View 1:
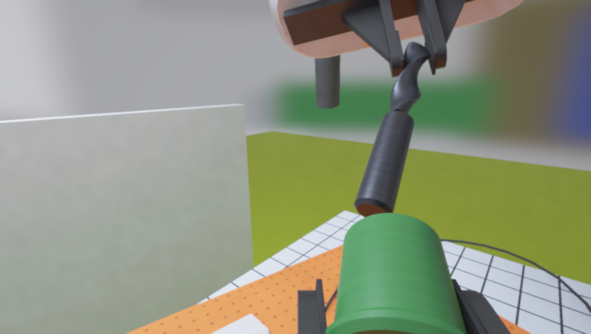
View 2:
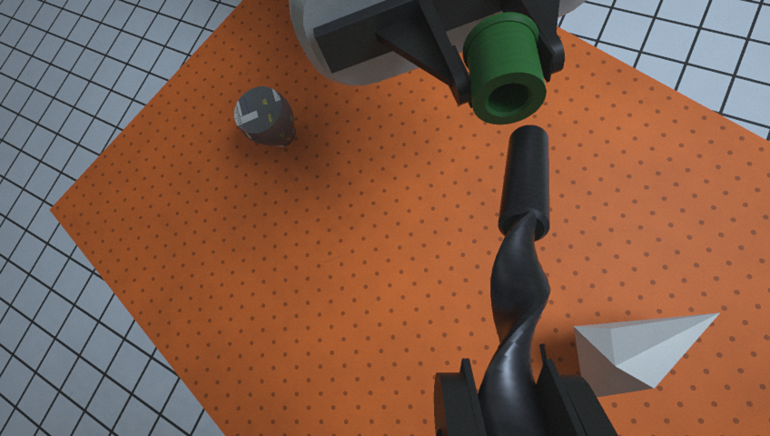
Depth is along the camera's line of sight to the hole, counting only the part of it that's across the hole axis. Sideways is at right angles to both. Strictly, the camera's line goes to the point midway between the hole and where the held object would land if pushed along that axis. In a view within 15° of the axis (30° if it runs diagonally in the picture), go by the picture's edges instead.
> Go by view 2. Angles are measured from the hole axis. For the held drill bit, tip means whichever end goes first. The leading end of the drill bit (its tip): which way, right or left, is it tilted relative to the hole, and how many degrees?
Right, 6.9°
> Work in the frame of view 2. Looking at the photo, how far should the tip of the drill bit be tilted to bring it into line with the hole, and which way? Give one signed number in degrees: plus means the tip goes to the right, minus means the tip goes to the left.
-6.9°
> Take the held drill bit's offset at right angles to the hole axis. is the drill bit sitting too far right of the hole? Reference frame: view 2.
yes
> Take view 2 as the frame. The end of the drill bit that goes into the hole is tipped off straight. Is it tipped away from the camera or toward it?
away
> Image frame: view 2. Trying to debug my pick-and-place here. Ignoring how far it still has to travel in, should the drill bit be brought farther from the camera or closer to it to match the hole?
Closer
